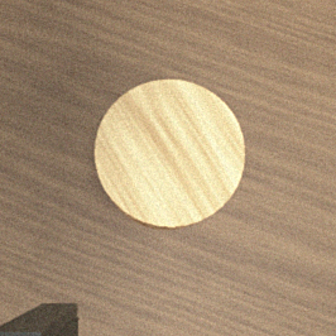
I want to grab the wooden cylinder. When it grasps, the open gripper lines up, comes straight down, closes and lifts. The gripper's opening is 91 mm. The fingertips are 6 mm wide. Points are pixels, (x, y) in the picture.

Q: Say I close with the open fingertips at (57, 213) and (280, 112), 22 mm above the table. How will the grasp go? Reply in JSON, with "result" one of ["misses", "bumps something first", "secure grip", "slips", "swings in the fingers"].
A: {"result": "secure grip"}
